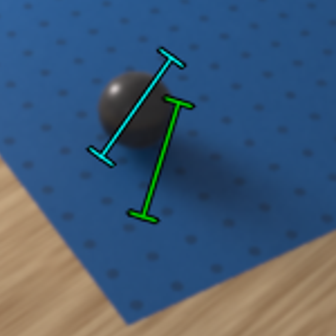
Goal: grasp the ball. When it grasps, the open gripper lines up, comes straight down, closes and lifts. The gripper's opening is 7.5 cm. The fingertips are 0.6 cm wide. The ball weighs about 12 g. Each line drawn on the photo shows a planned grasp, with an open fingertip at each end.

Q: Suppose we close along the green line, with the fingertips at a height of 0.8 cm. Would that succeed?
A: No
